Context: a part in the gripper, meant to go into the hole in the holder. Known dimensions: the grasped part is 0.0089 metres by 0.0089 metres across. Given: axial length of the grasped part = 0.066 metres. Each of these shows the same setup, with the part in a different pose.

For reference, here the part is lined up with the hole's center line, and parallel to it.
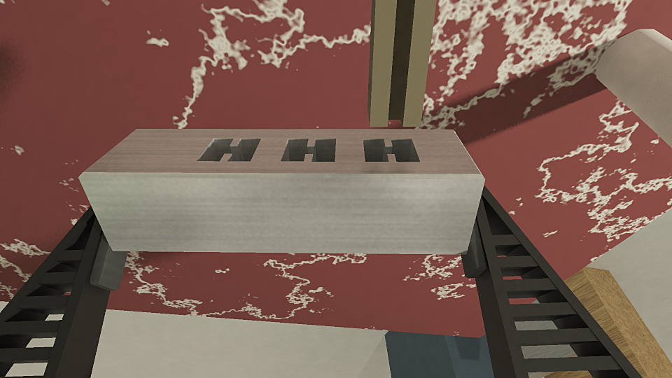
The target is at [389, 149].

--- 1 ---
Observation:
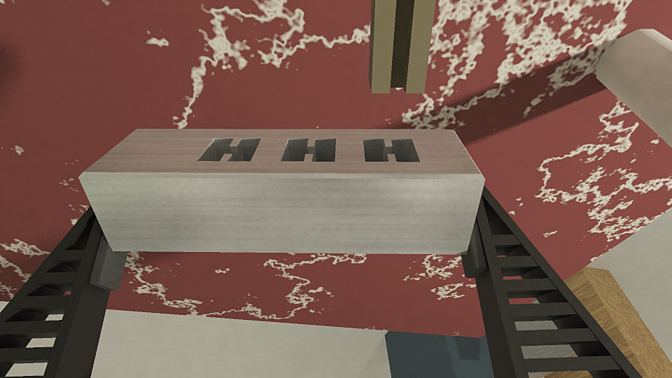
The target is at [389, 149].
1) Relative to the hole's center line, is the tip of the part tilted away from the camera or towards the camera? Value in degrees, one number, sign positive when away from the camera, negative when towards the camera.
0

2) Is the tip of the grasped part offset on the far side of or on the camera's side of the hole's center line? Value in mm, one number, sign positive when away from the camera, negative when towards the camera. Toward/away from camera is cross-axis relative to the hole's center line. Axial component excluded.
0.5
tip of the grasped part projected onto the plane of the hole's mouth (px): [389, 148]
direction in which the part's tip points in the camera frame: [0.01, 0.84, 0.54]
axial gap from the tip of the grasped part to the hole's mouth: 12.5 mm

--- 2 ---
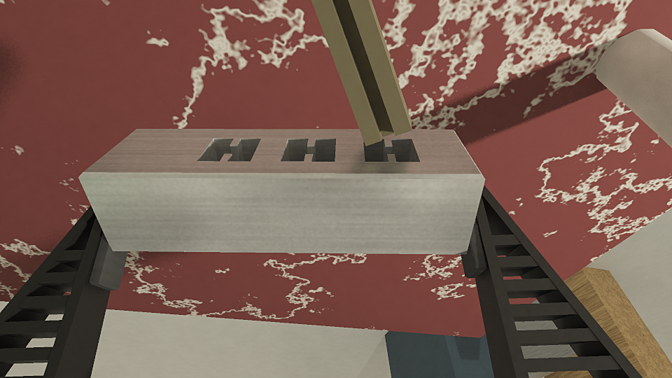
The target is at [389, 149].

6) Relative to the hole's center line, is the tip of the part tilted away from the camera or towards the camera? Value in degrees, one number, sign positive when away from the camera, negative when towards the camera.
-12

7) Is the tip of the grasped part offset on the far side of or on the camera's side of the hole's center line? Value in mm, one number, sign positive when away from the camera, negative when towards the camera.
1.5
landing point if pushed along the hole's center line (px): [388, 146]
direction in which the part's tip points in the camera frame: [0.37, 0.89, 0.27]
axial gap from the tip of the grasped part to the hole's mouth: 2.8 mm

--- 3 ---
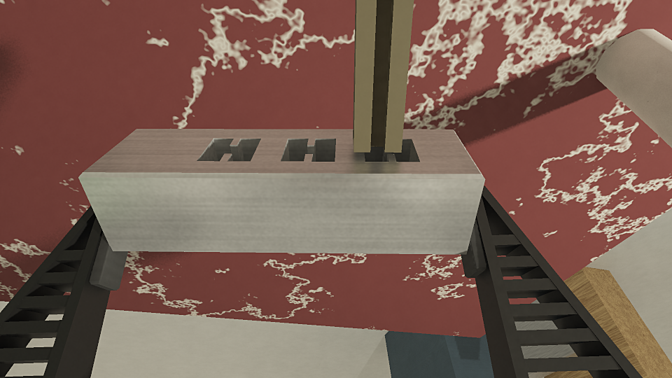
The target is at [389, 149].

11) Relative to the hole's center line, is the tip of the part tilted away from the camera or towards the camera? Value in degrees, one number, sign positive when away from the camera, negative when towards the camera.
-6

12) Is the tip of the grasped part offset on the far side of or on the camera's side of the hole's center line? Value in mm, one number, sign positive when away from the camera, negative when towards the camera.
0.7
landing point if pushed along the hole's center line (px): [375, 147]
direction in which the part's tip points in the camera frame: [0.00, 0.90, 0.45]
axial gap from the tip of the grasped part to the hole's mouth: 0.6 mm

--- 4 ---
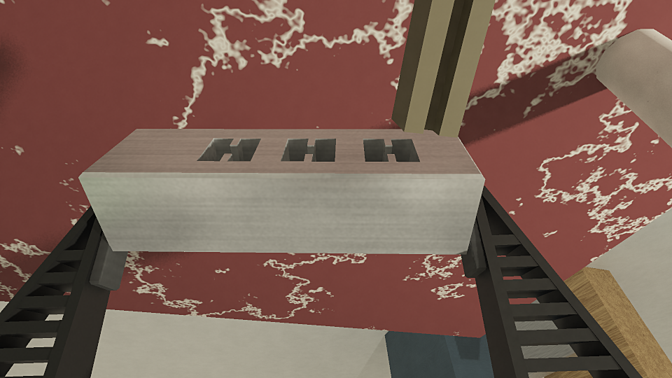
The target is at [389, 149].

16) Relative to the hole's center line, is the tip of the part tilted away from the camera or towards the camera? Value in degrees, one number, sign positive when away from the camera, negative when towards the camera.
-10

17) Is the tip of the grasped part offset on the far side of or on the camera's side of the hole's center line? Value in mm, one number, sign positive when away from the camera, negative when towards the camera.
-5.6
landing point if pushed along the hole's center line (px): [417, 165]
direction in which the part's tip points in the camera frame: [-0.13, 0.91, 0.40]
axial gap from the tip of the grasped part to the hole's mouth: 7.4 mm
